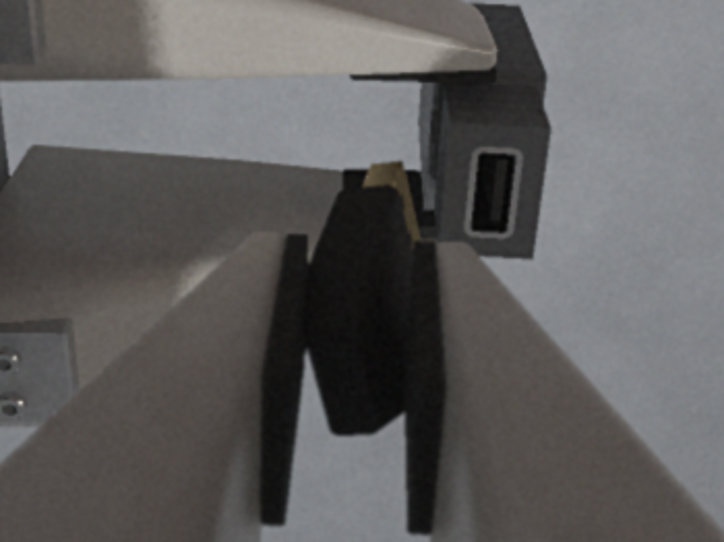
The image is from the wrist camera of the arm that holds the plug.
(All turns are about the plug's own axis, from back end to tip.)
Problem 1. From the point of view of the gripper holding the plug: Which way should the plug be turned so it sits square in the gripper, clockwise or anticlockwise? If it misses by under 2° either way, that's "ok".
Clockwise
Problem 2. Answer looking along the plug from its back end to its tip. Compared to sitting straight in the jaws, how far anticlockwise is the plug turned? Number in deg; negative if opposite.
15
